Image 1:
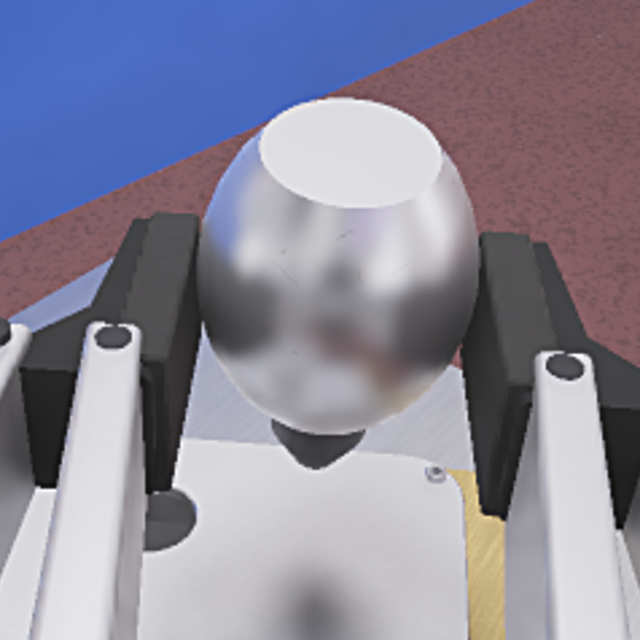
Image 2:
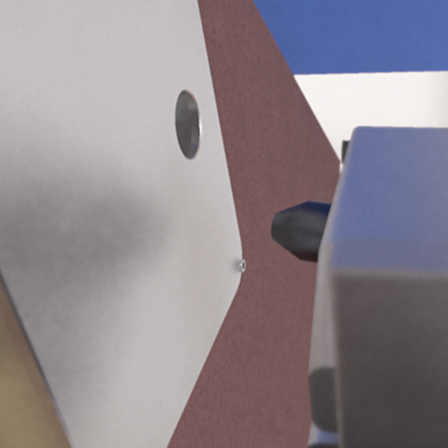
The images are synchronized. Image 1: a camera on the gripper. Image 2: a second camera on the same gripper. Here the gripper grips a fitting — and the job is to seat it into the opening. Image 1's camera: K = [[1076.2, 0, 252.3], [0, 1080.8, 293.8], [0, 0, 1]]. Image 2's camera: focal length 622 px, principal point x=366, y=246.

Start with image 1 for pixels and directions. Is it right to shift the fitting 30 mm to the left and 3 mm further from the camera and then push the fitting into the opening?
Not yet. Tilt the fitting's back end 3° to the left and 9° further from the camera, pivoting on its tip. Then make that move, and push it straight in.
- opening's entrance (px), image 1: x=151, y=516
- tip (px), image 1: x=314, y=451
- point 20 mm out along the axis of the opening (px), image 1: x=143, y=436
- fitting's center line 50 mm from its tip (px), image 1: x=340, y=234
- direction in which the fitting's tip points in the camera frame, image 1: [-0.04, 0.72, 0.69]
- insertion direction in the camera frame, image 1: [0.02, 0.82, 0.57]
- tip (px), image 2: x=276, y=226
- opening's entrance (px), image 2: x=189, y=125
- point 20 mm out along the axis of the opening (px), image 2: x=268, y=123
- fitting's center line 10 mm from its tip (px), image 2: x=311, y=231
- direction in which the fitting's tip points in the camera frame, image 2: [-0.97, -0.14, 0.18]
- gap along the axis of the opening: 18 mm
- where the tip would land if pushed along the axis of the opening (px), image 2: x=213, y=226
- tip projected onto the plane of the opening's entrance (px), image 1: x=313, y=522
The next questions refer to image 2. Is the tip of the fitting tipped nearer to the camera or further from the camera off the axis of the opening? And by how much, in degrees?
further, 6°
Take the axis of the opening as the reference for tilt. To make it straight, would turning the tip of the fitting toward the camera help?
Yes
